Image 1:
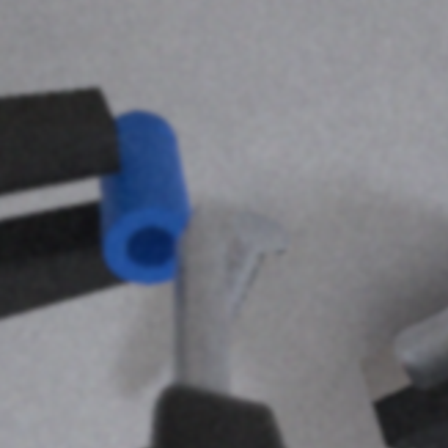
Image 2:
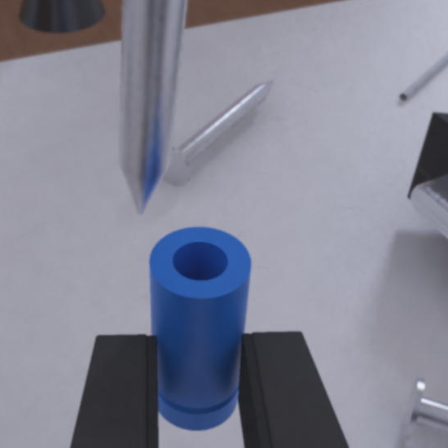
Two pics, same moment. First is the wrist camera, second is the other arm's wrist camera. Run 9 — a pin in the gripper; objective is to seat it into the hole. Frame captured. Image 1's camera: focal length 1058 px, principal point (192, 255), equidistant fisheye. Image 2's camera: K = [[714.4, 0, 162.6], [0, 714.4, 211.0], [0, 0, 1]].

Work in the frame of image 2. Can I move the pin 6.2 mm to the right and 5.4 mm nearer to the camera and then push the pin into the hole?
Not yet. Tilt the pin's tail end 4° to the left and 7° further from the camera, pivoting on its tip. Then make that move, and slide it straight in.
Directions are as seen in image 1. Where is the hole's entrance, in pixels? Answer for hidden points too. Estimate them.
(151, 247)
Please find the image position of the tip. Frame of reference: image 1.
(199, 204)
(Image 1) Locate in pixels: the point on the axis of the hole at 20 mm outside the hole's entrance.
(168, 366)
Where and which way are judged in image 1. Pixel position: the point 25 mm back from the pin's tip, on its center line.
(201, 378)
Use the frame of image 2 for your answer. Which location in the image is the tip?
(140, 212)
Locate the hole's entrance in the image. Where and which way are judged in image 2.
(200, 260)
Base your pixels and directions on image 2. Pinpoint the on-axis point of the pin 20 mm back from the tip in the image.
(151, 53)
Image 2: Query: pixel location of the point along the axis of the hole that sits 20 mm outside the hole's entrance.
(206, 89)
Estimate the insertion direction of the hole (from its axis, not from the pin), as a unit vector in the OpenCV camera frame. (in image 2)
[0.01, 0.76, 0.65]
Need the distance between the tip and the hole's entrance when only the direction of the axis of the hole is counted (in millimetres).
1.9 mm
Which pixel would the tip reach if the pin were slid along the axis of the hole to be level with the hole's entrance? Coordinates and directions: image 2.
(141, 225)
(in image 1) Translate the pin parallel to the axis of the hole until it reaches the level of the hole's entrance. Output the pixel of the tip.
(197, 195)
